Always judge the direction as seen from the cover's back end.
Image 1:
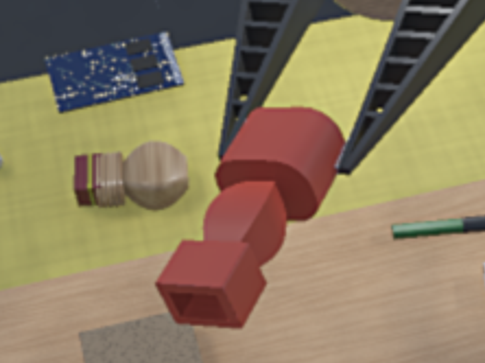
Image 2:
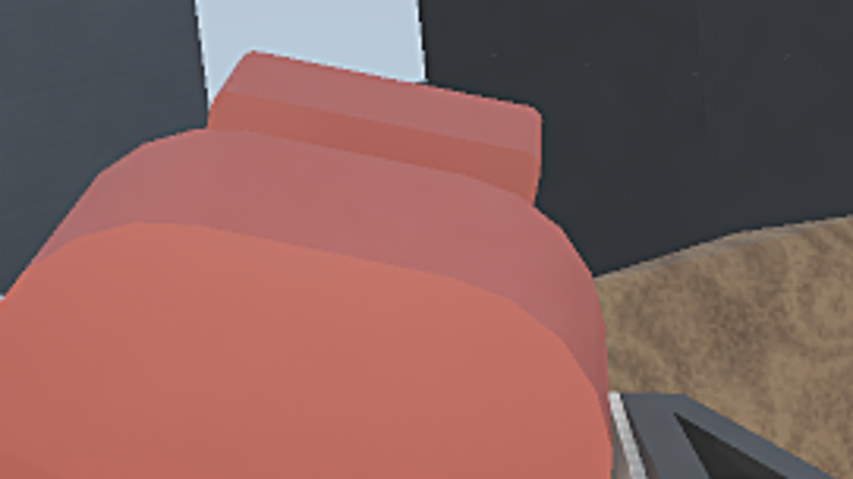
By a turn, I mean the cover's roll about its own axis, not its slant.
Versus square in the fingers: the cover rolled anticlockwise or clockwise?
clockwise
